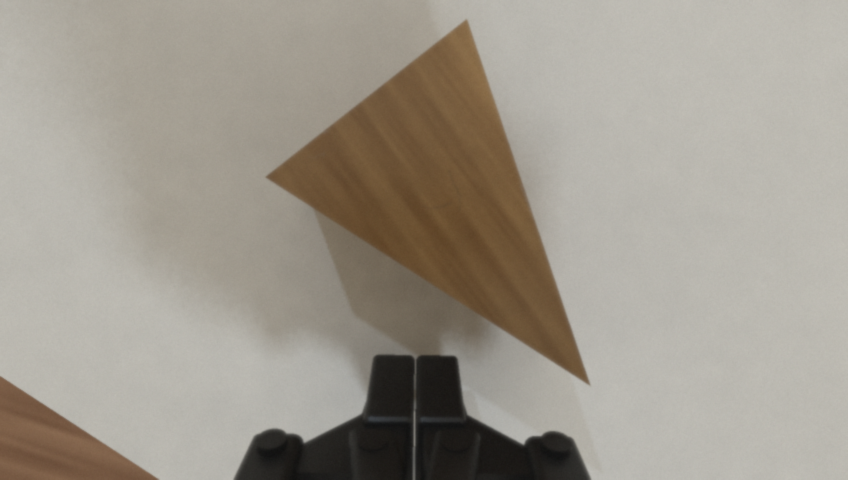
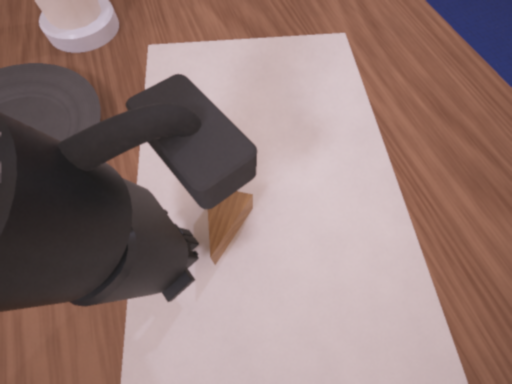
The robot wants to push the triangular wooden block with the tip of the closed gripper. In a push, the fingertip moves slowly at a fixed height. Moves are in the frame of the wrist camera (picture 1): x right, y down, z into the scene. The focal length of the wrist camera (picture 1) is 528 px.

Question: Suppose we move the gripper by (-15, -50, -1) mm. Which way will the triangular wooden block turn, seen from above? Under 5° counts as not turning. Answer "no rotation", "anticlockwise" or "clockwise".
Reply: clockwise

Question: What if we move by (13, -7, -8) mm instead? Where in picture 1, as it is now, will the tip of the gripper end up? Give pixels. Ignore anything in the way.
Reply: (484, 372)

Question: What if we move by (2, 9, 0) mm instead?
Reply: (423, 438)

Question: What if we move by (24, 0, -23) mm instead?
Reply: (562, 437)

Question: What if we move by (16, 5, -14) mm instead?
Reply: (504, 448)
